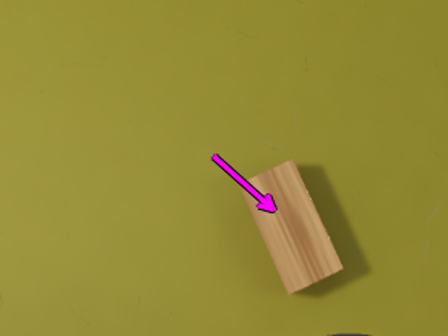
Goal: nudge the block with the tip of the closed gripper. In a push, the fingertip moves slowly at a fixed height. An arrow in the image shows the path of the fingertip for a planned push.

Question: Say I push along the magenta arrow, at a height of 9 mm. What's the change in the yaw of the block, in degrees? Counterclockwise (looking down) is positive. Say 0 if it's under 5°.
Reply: 0
